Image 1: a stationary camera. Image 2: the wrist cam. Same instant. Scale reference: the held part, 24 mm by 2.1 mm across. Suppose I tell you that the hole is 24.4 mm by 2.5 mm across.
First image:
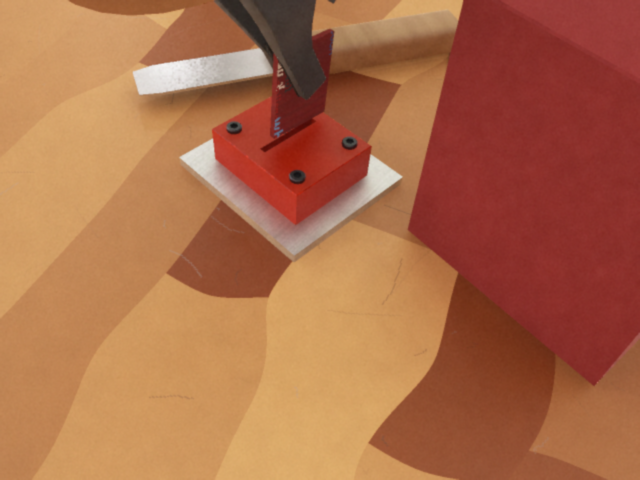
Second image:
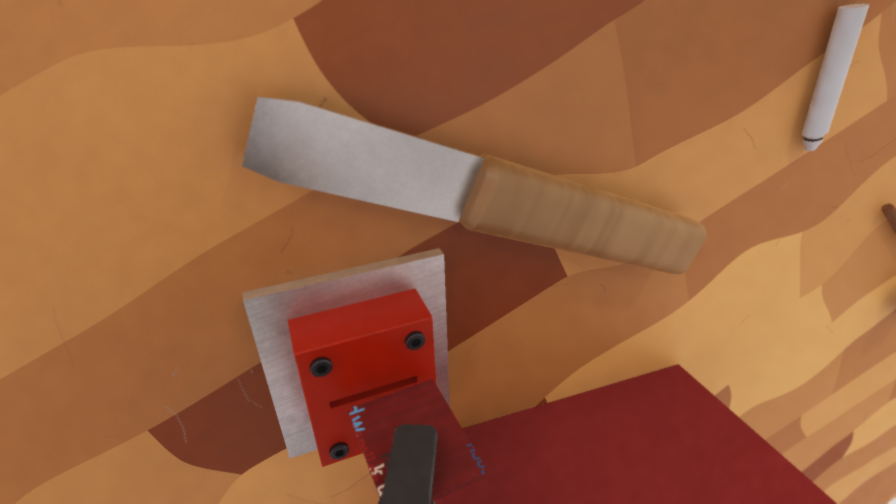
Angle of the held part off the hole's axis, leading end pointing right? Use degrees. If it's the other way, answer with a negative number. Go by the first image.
-3

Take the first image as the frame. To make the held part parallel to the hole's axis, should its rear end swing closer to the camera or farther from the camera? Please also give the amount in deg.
2 deg closer

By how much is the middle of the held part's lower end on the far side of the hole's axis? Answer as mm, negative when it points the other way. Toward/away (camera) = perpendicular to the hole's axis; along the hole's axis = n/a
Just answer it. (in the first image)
2.5

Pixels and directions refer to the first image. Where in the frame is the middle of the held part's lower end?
[297, 123]

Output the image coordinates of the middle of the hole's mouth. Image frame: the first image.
[288, 134]

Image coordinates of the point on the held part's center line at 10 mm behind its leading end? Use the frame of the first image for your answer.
[299, 100]

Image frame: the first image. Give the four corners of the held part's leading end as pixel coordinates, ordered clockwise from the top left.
[269, 136], [320, 109], [324, 112], [274, 139]

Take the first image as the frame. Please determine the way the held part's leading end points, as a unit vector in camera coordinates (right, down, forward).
[-0.10, 0.66, 0.75]

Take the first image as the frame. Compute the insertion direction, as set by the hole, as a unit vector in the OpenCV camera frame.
[-0.06, 0.64, 0.77]

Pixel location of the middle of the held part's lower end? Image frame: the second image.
[391, 395]

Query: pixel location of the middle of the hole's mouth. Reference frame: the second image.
[374, 391]

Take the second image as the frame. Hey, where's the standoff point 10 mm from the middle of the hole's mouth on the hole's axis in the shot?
[384, 418]

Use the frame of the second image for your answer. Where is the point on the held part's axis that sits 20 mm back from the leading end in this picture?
[419, 453]

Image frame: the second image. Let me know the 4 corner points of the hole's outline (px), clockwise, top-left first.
[329, 402], [417, 375], [417, 382], [330, 408]

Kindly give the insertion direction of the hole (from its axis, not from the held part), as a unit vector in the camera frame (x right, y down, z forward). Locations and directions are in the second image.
[-0.37, -0.47, 0.80]

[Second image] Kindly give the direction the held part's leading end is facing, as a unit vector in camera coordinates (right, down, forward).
[-0.42, -0.46, 0.78]

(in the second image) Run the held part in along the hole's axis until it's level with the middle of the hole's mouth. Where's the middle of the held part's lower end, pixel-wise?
[388, 388]

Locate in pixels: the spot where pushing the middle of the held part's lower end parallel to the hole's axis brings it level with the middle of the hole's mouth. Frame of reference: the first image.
[297, 130]
